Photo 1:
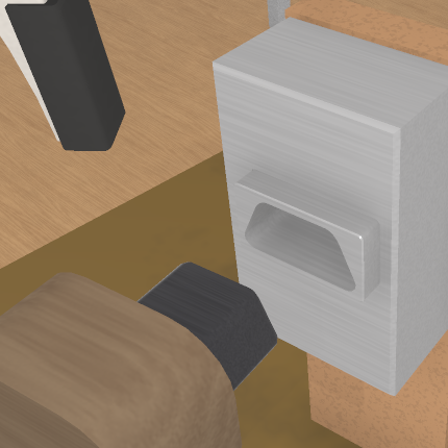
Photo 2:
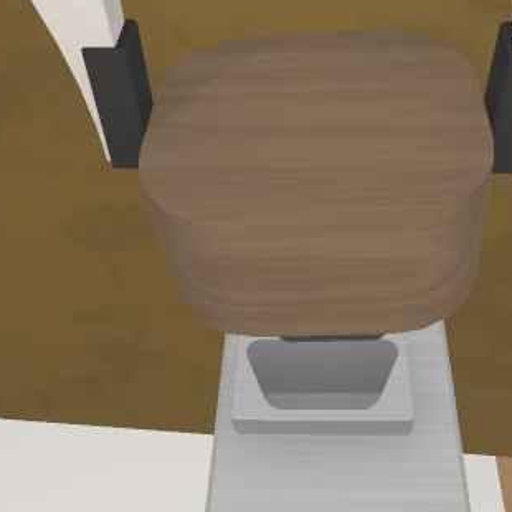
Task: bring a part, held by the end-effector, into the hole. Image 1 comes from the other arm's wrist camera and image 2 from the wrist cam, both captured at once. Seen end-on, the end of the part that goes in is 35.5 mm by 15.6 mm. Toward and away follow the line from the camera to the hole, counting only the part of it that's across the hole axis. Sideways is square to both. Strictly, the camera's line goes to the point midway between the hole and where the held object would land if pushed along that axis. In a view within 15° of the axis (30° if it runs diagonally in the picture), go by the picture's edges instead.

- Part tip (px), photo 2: (331, 312)
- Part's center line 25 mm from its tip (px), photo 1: (154, 360)
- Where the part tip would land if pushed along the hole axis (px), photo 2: (332, 374)
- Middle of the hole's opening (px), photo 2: (321, 373)
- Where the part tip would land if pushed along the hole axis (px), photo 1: (289, 237)
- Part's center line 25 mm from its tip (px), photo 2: (325, 241)

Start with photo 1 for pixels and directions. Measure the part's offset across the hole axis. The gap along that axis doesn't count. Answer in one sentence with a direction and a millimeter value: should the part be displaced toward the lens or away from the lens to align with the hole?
It should be displaced 1.3 mm toward the lens.

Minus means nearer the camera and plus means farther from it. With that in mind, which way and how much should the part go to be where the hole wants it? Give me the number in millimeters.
-1.3 mm
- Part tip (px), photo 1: (222, 296)
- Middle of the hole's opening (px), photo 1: (297, 242)
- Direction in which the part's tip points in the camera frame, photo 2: [0.09, 0.72, 0.69]
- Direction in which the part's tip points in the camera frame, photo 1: [0.48, -0.48, 0.73]
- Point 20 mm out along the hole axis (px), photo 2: (320, 329)

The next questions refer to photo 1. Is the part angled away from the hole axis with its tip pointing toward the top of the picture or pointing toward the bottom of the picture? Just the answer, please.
Up
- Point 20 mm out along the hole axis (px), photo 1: (250, 284)

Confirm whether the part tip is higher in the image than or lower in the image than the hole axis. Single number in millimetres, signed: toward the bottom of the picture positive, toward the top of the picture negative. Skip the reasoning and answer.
-2.5

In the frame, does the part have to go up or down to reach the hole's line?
It has to go down in the frame.

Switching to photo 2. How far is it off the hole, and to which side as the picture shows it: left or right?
2.7 mm to the right

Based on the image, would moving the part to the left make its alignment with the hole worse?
No
